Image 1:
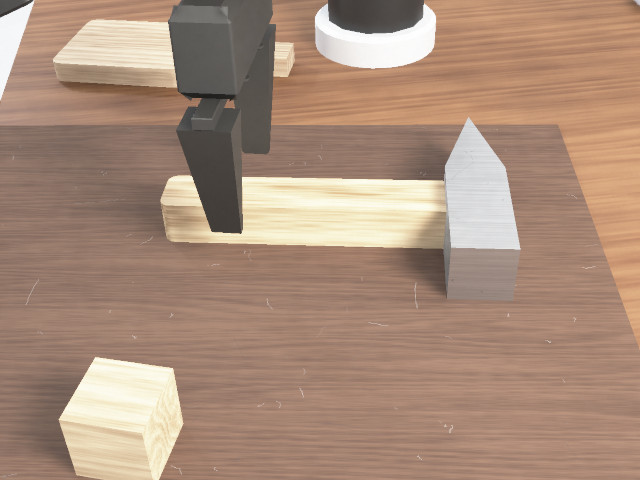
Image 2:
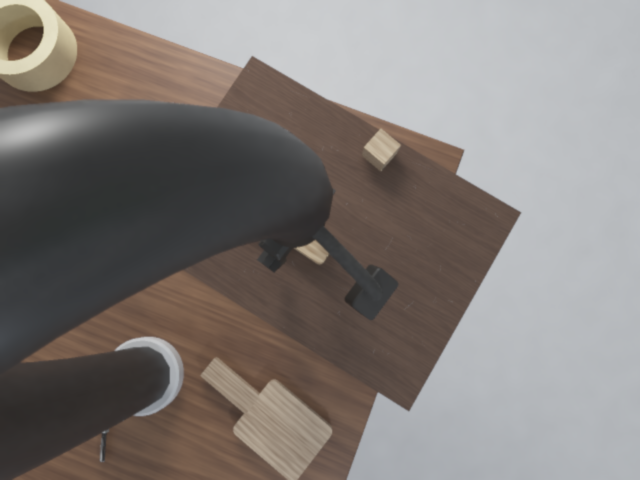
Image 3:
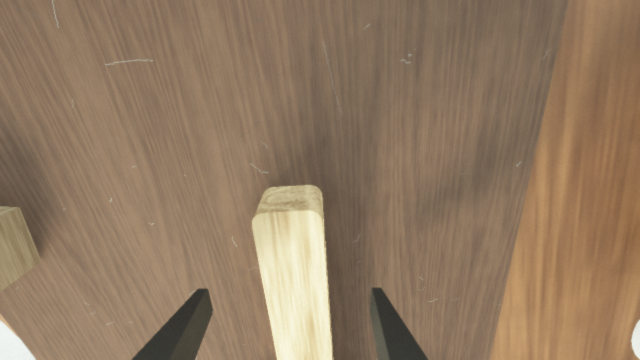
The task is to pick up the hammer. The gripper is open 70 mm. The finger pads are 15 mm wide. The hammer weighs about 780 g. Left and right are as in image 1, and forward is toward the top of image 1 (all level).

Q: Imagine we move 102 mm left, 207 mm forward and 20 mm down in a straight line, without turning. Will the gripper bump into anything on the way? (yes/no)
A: yes
